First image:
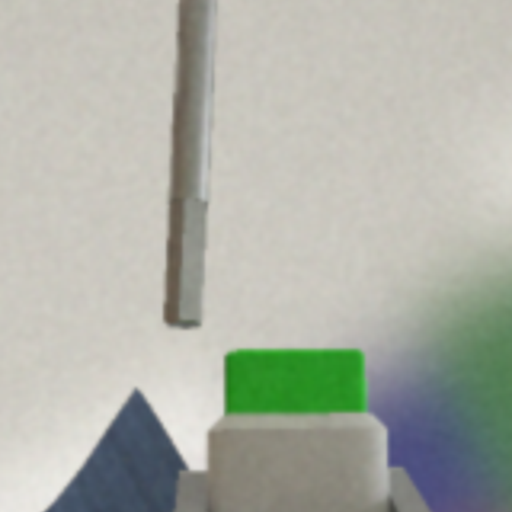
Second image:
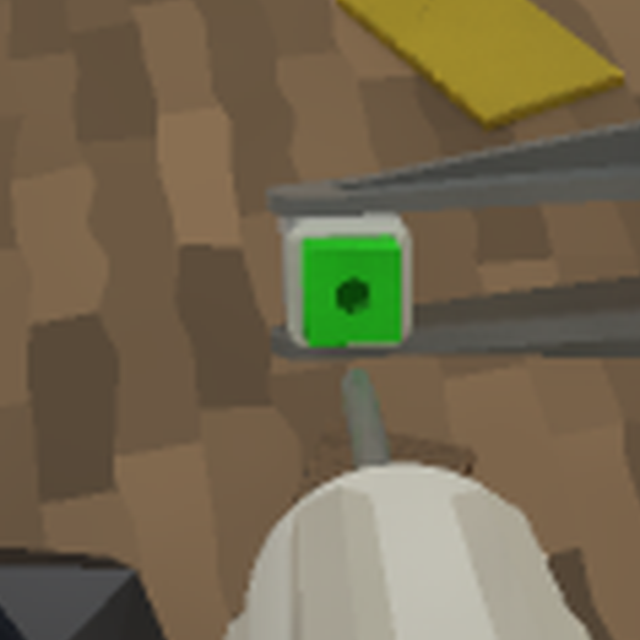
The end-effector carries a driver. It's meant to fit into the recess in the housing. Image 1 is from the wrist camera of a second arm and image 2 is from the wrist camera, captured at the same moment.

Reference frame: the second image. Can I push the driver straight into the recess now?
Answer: No. Tilt the driver's rear end 2° to the right and 3° toward the bottom of the picture, pivoting on its tip. Turn it 21° clockwise, as seen from its rear end. Move the driver 0.008 m toward the top of the picture. Then slide it straight in.
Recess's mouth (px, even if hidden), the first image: (290, 357)
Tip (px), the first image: (182, 325)
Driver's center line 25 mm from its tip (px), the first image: (196, 36)
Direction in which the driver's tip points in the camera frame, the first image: [-0.05, 1.00, -0.04]
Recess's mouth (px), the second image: (353, 296)
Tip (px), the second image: (357, 382)
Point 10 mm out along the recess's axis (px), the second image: (361, 317)
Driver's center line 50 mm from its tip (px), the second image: (380, 505)
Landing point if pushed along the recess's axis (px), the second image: (355, 376)
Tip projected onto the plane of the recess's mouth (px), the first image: (183, 358)
